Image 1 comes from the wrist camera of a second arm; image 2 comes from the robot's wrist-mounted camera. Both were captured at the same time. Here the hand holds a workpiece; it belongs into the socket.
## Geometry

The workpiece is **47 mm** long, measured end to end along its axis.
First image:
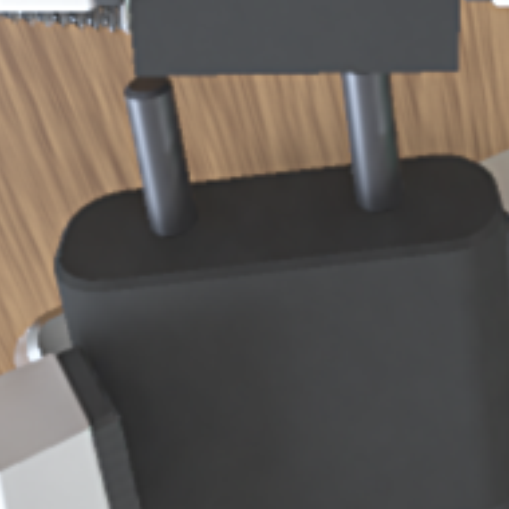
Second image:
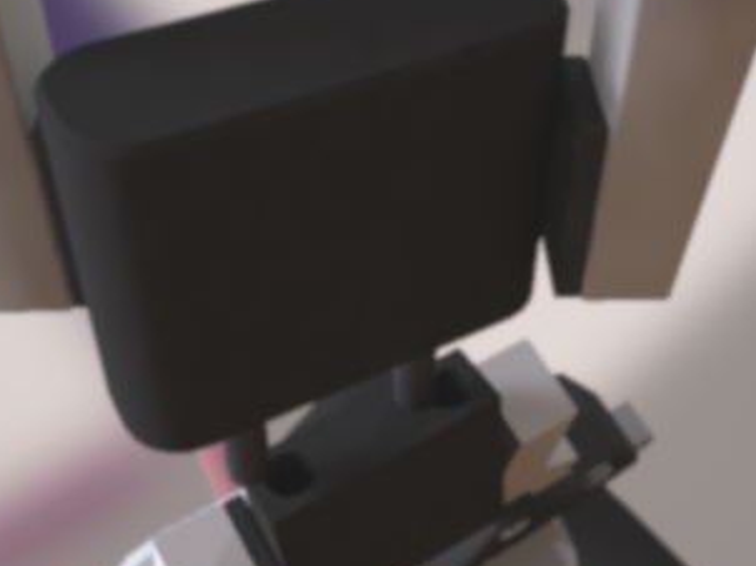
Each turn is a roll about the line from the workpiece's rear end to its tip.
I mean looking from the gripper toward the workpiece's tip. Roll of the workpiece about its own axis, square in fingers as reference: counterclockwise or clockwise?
counterclockwise
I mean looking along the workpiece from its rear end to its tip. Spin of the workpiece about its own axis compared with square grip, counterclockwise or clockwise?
counterclockwise
